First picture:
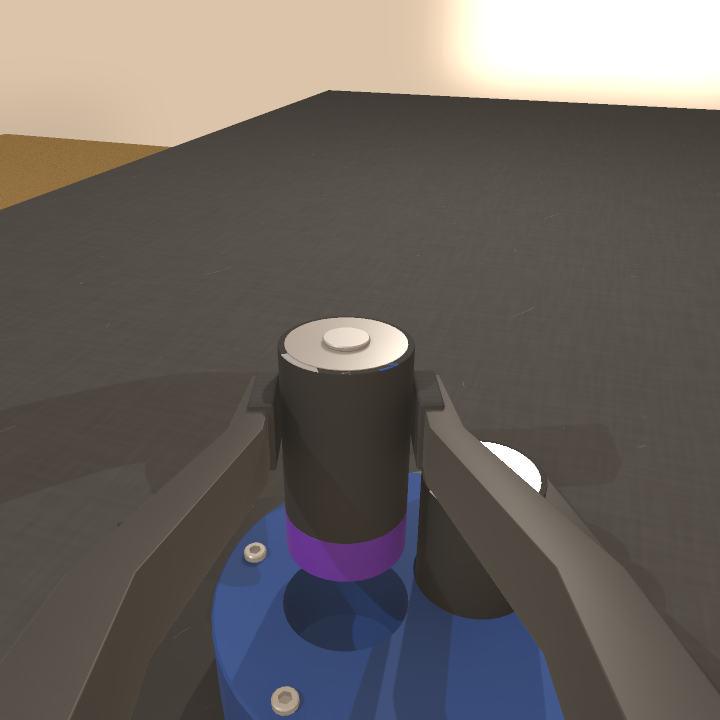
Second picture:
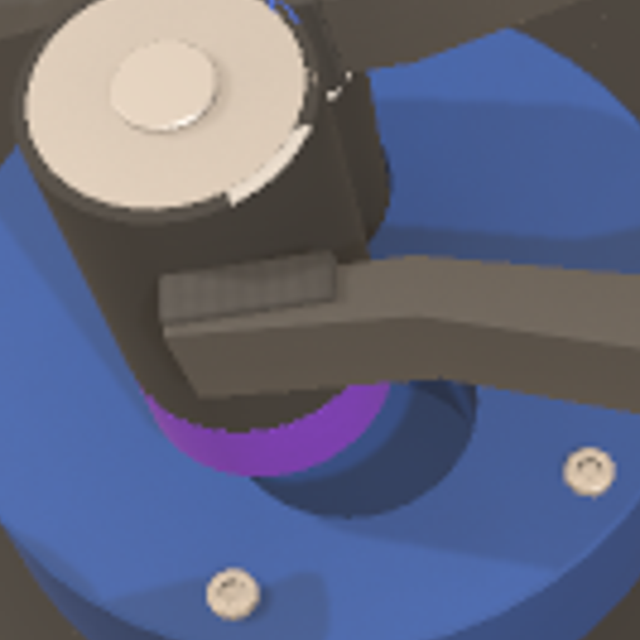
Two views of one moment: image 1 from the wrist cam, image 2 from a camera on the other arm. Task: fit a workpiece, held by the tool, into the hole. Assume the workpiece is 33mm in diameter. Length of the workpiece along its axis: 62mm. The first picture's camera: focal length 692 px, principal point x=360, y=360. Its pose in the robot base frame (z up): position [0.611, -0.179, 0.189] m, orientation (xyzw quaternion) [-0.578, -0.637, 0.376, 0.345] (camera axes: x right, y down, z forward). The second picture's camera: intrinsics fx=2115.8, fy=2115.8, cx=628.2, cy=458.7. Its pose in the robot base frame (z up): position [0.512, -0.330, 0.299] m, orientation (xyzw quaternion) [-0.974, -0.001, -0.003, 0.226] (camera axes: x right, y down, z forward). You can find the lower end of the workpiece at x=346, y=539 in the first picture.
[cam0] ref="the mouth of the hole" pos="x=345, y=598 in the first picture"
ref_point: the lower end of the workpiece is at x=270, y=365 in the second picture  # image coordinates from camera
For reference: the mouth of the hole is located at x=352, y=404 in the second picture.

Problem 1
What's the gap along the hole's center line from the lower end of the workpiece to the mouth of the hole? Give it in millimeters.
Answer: 12.8 mm
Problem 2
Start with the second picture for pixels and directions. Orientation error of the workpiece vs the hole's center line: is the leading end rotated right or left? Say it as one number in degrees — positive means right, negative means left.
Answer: 2
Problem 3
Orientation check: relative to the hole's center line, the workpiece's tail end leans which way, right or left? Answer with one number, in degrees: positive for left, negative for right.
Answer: 2
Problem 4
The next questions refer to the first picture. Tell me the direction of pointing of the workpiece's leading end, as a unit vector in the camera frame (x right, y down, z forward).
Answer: [-0.01, 0.89, 0.45]
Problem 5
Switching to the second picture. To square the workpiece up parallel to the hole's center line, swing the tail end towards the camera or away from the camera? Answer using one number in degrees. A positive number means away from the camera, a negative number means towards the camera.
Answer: -1
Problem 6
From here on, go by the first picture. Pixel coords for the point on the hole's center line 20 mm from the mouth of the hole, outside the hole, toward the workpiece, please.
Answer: x=345, y=544
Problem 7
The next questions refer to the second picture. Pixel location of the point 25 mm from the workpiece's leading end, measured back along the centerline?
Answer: x=232, y=267
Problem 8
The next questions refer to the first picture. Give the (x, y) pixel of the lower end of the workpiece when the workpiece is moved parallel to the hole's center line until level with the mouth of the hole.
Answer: x=346, y=572
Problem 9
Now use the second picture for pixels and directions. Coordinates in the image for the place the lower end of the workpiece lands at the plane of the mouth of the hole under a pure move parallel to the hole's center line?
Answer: x=283, y=410
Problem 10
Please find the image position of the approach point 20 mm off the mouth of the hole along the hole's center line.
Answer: x=335, y=333
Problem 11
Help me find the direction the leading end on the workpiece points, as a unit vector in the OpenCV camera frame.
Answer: [0.03, 0.44, 0.90]
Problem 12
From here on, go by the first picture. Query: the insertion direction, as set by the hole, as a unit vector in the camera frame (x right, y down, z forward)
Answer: [0.00, 0.88, 0.48]
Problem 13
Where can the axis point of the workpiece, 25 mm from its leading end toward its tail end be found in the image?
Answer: x=346, y=465
